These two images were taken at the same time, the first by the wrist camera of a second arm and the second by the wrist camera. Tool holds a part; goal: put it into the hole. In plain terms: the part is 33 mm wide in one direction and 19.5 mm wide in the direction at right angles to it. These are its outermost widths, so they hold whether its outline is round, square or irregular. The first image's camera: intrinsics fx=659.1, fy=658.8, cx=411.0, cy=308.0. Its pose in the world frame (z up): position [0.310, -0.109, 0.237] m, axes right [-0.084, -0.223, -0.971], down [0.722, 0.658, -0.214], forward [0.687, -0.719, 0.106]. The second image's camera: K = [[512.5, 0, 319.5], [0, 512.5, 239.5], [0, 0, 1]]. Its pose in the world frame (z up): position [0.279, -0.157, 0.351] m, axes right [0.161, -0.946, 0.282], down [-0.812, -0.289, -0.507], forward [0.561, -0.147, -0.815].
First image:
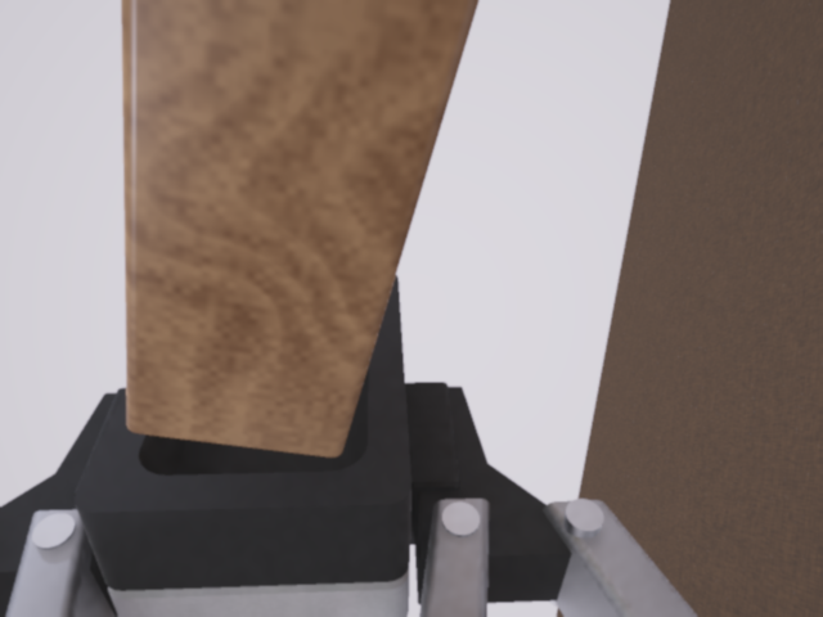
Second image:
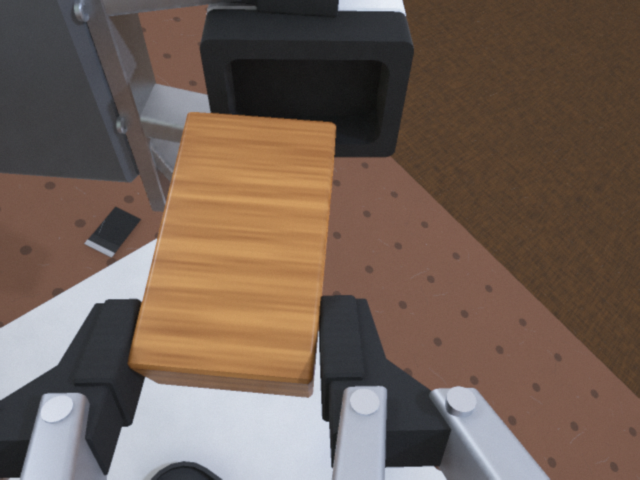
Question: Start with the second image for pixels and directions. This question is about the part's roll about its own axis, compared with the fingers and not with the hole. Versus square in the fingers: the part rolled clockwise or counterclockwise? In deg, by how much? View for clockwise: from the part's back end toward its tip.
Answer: counterclockwise, 1°

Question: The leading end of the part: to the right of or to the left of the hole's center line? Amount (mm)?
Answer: left, 10.0 mm

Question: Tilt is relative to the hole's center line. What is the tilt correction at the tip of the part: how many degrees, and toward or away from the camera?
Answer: 14° away from the camera

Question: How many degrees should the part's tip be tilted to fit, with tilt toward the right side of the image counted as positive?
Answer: -6°

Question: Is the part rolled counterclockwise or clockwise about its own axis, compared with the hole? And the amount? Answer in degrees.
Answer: counterclockwise, 1°

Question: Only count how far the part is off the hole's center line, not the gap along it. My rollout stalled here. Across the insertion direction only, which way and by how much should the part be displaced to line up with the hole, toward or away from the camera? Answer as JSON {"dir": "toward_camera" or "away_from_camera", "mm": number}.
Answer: {"dir": "toward_camera", "mm": 1.5}
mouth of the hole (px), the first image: [272, 362]
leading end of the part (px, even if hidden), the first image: [259, 331]
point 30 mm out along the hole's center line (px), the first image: [244, 143]
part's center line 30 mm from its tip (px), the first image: [300, 65]
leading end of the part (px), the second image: [265, 141]
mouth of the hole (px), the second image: [307, 105]
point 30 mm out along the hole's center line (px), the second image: [308, 193]
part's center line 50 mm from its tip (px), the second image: [231, 352]
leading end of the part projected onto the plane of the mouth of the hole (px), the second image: [267, 108]
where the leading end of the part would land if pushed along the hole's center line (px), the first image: [270, 413]

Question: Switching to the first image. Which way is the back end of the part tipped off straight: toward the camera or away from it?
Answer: The back end is tipped toward the camera.

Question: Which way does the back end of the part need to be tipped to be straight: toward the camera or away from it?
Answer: The back end needs to be tipped away from the camera.

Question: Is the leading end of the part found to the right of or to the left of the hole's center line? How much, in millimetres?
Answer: left, 1.0 mm

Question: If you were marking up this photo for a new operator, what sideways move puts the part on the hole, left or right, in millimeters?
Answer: Right, 1.0 mm
